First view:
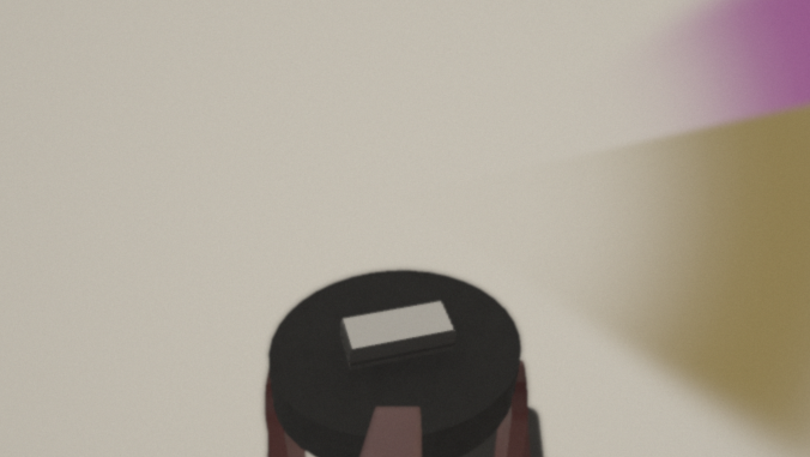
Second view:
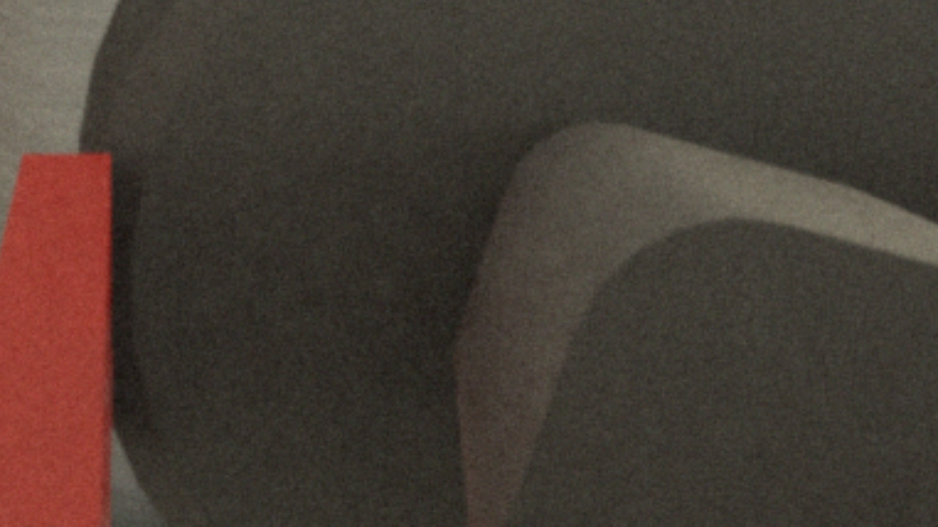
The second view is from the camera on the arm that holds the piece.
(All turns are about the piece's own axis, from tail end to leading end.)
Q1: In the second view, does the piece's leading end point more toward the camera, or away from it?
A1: away
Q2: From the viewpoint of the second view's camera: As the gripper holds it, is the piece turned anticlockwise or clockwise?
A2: clockwise
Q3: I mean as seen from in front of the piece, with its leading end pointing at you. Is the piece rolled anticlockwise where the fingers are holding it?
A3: yes
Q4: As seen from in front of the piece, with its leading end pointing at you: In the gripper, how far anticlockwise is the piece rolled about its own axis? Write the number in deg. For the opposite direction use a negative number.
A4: 16
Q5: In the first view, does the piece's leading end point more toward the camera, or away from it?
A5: toward
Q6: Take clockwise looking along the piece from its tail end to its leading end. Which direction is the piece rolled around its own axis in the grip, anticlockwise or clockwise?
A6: clockwise
